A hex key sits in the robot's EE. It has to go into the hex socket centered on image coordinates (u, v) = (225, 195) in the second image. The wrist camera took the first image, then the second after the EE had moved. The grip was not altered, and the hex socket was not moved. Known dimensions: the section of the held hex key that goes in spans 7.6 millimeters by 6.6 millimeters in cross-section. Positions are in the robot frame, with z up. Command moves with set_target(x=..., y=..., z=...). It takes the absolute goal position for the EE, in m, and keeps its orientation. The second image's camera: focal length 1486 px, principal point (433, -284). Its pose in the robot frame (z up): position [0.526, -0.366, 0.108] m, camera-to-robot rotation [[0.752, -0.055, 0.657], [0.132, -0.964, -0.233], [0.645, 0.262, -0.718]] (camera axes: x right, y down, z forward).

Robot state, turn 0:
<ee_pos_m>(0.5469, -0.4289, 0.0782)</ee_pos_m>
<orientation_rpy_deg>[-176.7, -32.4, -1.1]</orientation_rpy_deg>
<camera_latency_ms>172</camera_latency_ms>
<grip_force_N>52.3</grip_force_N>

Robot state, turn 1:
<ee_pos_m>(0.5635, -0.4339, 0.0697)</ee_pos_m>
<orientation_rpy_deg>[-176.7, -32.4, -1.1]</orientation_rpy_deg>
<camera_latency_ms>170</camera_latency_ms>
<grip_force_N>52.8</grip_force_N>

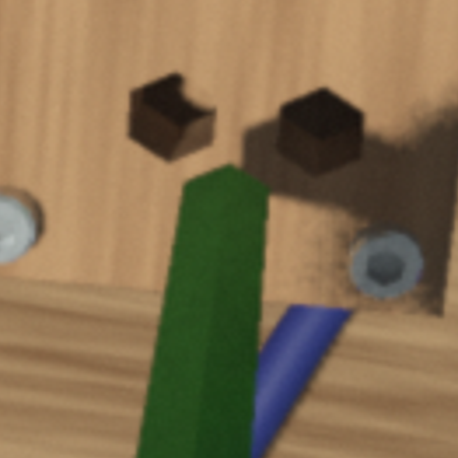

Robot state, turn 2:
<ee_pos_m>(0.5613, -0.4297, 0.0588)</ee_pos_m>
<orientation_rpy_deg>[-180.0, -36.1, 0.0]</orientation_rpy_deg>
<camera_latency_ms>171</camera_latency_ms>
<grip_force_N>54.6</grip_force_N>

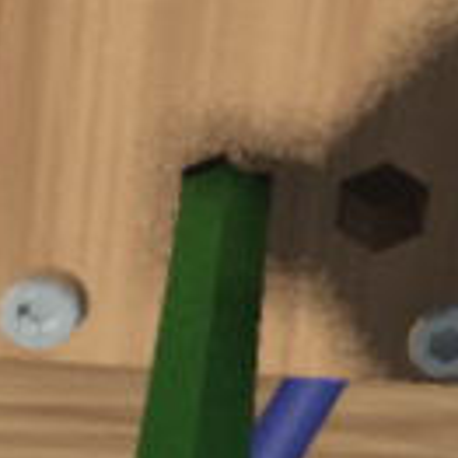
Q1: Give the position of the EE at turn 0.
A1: (0.5469, -0.4289, 0.0782)

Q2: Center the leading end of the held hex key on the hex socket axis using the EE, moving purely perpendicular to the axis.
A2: set_target(x=0.5613, y=-0.4299, z=0.0588)
